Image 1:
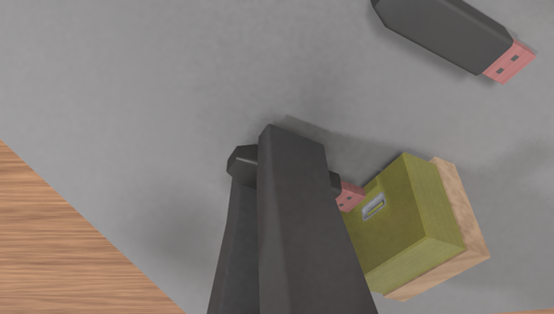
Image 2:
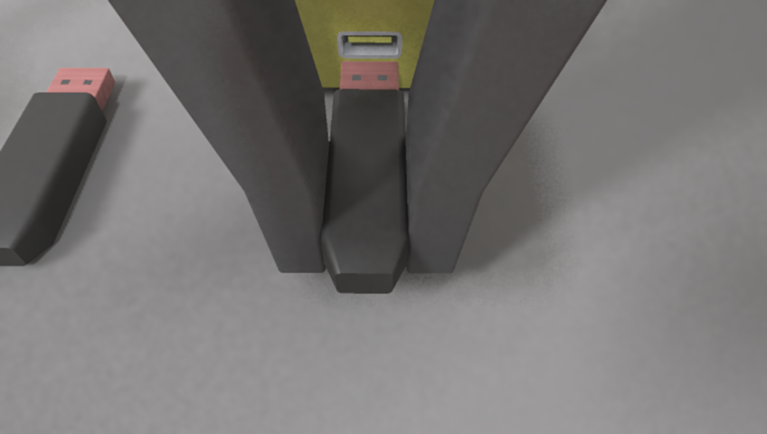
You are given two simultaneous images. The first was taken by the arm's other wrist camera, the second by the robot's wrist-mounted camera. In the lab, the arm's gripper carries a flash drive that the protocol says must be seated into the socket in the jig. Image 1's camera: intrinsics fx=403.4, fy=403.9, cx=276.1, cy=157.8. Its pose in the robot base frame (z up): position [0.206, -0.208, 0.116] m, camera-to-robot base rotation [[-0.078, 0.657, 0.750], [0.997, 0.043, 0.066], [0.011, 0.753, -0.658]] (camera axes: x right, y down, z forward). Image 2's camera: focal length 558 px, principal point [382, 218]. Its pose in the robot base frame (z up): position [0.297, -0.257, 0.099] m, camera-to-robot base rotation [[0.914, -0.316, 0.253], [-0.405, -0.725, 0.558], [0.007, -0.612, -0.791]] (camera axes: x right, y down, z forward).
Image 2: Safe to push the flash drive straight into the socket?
Yes. It's lined up and straight, so slide it straight in.
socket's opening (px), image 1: [373, 206]
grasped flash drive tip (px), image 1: [356, 200]
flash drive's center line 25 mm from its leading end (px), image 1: [302, 182]
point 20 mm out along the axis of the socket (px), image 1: [332, 192]
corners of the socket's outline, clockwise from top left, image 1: [362, 209], [382, 193], [384, 203], [364, 219]
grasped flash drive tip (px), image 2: [370, 69]
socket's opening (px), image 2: [369, 45]
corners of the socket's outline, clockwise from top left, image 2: [340, 34], [398, 35], [397, 55], [342, 54]
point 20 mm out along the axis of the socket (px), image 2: [368, 104]
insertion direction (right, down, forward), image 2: [0.00, -0.79, 0.61]
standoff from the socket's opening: 8.3 mm
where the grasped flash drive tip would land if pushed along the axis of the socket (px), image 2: [370, 46]
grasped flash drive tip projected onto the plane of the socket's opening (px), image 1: [372, 206]
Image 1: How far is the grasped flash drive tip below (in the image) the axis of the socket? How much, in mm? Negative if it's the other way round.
-0.1
